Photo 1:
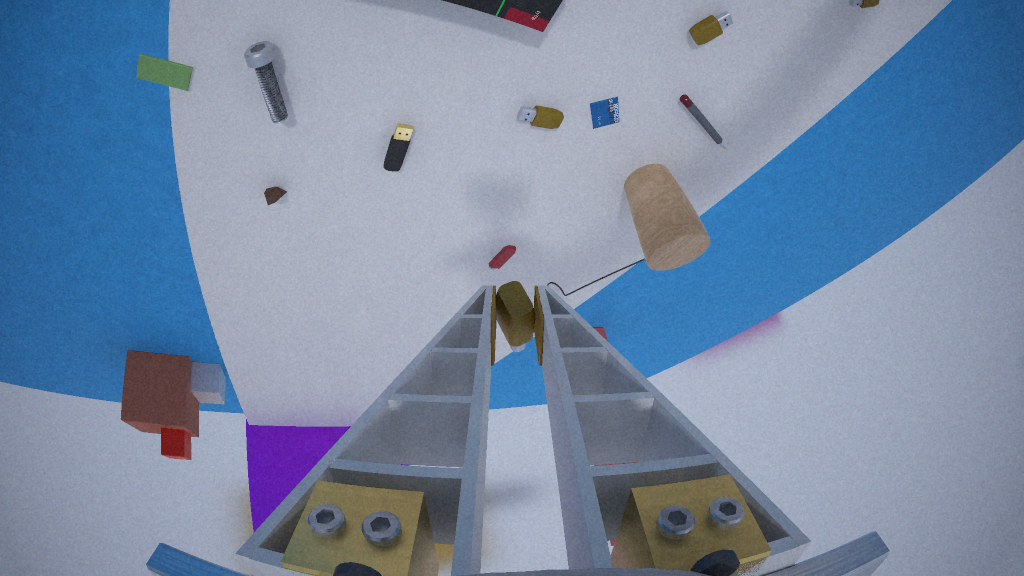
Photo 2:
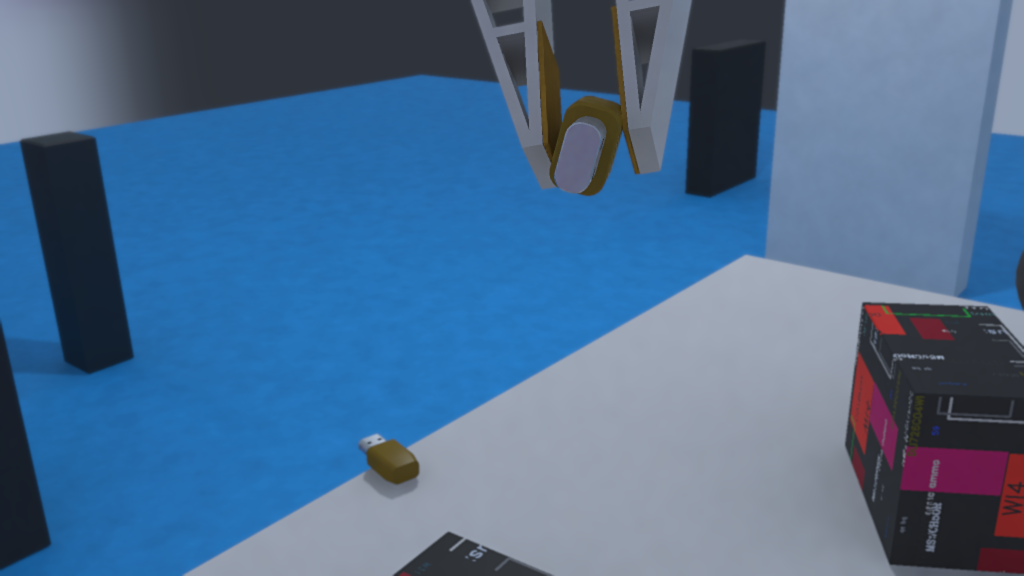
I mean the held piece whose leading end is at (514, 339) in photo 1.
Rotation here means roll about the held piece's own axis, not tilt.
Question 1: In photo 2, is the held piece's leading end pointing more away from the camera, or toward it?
toward
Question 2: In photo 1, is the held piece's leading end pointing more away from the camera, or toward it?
away
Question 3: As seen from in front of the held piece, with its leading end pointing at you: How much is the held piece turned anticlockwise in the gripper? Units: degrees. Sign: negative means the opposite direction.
-25.1
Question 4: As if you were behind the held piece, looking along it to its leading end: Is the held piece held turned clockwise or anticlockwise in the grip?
anticlockwise
